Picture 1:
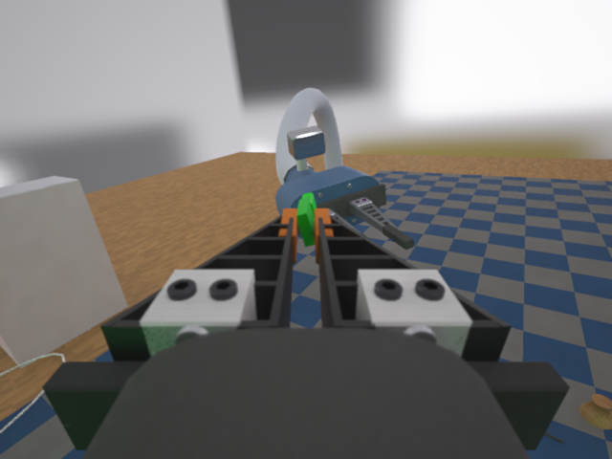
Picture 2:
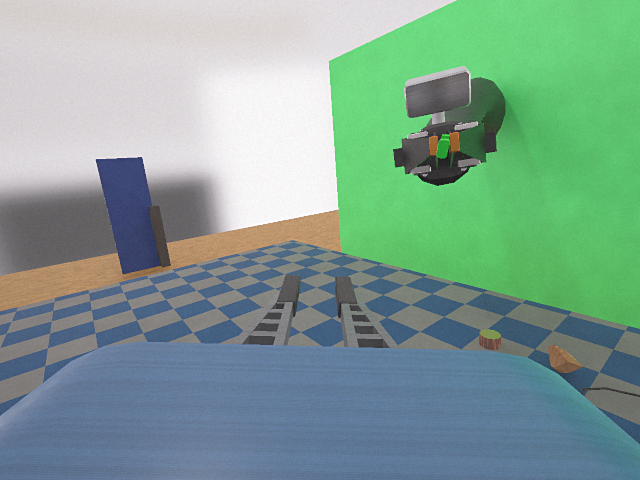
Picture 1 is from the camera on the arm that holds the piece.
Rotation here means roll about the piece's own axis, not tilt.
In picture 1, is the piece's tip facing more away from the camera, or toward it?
Away
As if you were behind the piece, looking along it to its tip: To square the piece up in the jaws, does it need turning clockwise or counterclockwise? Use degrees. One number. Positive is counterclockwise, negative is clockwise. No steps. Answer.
-16
